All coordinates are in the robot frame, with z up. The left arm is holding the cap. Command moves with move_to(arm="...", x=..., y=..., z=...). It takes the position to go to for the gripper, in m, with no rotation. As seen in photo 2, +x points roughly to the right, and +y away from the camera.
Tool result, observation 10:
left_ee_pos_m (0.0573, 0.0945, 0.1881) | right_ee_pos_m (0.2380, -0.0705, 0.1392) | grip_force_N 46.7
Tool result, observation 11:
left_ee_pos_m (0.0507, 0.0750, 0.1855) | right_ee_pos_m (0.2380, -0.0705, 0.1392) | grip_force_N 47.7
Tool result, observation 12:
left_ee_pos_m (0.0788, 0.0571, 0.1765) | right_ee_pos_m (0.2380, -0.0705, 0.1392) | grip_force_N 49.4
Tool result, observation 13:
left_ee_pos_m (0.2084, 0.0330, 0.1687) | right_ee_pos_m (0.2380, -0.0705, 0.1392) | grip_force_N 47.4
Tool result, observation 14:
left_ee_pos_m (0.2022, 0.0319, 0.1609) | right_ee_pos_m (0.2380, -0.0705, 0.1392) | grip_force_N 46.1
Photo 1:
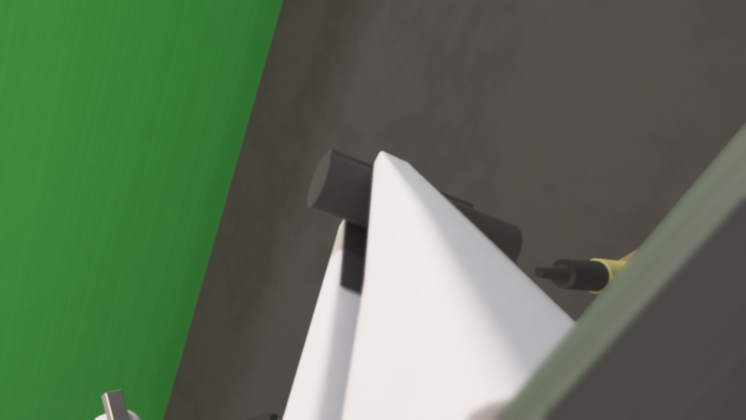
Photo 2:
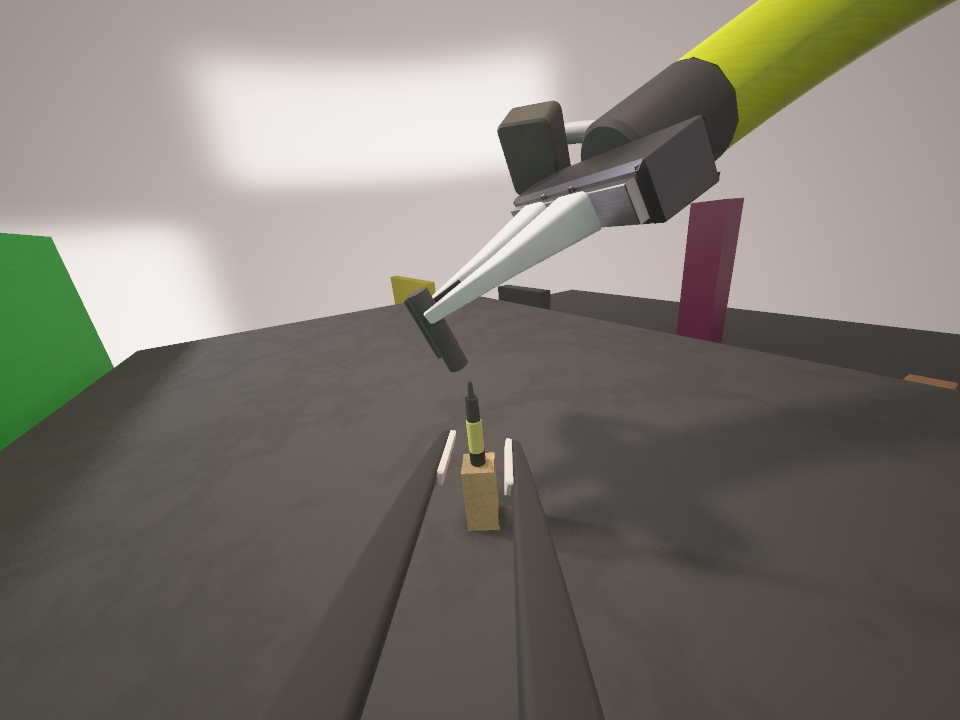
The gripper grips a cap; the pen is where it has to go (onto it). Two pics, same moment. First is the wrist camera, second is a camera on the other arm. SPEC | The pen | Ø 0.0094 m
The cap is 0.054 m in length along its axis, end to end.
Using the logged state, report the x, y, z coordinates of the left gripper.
(0.2022, 0.0319, 0.1609)
